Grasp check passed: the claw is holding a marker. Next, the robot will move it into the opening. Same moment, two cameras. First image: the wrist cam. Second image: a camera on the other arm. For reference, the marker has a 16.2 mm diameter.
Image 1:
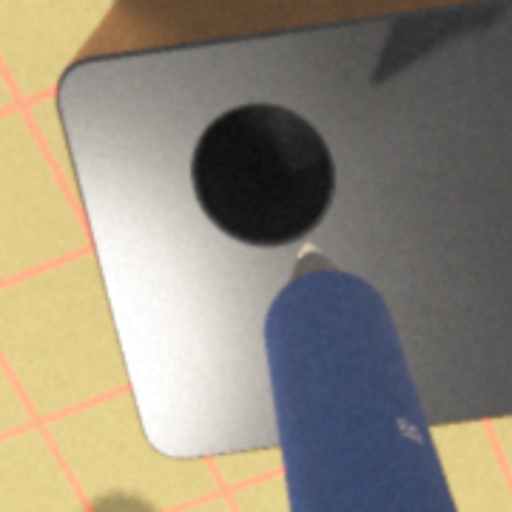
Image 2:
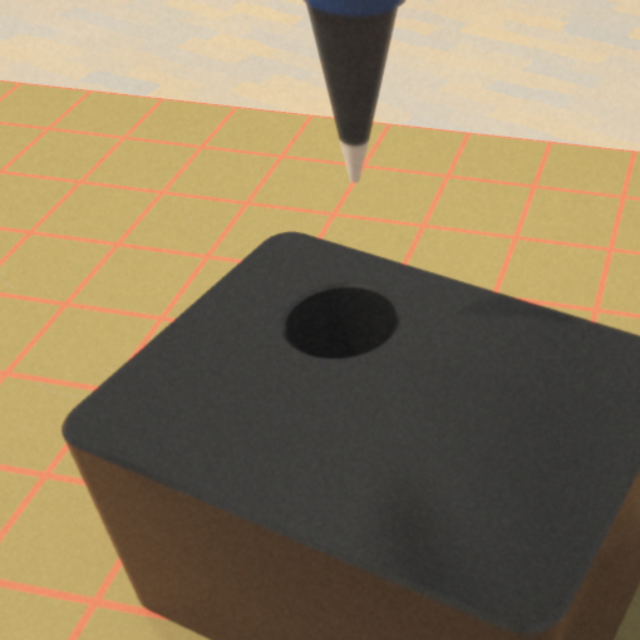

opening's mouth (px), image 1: (263, 177)
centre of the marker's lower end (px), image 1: (308, 249)
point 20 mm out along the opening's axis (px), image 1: (254, 215)
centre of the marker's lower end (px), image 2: (354, 180)
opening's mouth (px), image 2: (341, 319)
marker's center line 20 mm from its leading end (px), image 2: (353, 71)
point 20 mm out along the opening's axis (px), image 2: (328, 234)
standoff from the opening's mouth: 34.5 mm
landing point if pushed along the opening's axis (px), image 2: (374, 336)
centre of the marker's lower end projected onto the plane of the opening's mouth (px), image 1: (317, 179)
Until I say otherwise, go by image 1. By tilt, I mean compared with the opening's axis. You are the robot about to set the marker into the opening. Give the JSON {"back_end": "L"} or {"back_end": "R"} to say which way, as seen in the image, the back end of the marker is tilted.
{"back_end": "R"}
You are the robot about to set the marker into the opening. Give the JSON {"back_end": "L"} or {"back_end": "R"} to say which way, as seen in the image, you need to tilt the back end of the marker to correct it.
{"back_end": "L"}
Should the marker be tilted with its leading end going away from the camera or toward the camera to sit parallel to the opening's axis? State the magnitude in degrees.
2° toward
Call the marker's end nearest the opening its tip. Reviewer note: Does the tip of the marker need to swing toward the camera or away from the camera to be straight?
The tip needs to swing 2° toward the camera.
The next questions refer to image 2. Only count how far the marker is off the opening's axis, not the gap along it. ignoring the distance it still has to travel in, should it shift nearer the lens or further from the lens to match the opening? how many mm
further from the lens, 6.4 mm
